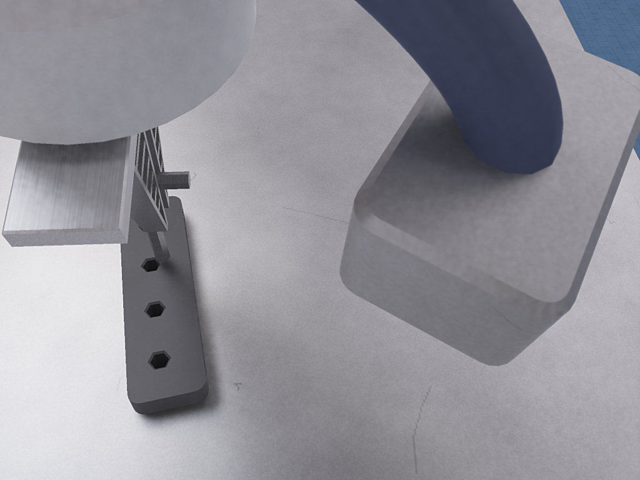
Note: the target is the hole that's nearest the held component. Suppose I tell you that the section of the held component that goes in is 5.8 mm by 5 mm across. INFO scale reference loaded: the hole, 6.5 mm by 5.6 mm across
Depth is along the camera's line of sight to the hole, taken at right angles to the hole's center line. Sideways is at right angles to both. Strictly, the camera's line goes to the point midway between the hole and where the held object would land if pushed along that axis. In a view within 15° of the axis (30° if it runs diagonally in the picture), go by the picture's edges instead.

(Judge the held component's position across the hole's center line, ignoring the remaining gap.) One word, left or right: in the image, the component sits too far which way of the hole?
right
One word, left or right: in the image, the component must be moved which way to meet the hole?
left
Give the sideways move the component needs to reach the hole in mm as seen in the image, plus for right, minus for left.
-5.0 mm
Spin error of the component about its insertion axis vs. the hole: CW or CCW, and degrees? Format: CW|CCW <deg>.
CW 9
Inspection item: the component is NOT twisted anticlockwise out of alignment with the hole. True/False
True
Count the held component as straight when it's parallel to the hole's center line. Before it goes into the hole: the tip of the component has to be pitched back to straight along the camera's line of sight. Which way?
Toward the lens
